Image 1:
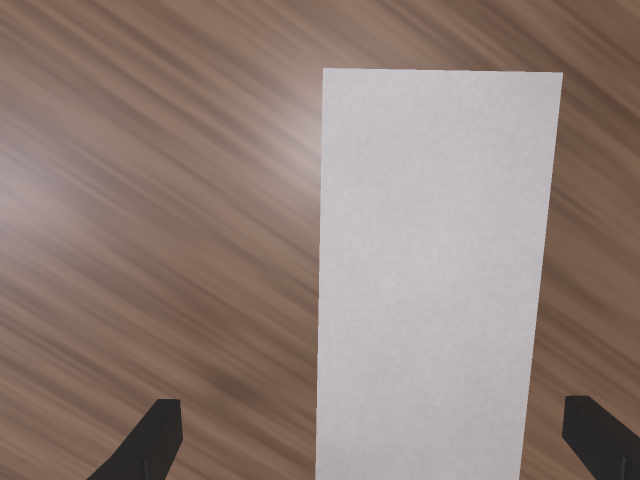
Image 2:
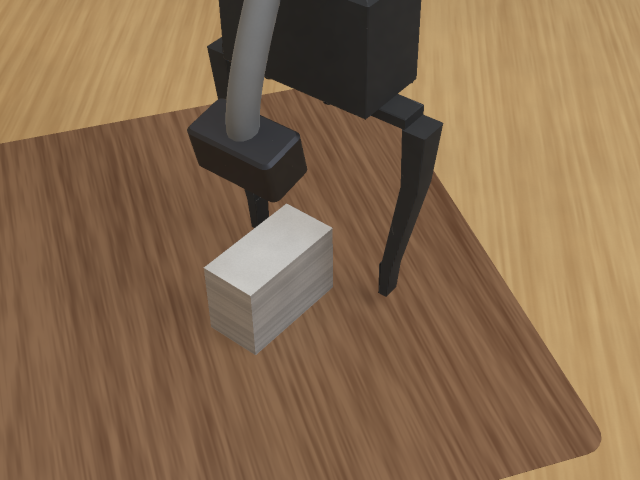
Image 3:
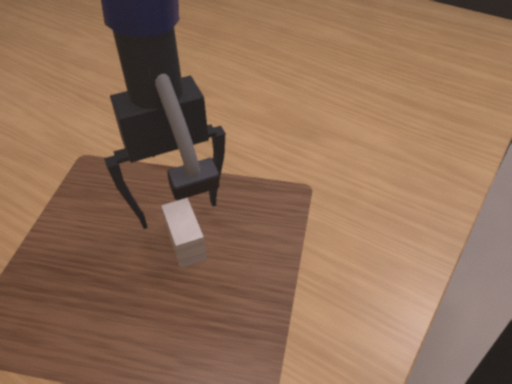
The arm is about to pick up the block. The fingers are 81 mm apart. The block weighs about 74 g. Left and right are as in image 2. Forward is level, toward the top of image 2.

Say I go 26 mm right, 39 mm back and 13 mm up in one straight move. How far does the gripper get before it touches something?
About 23 mm
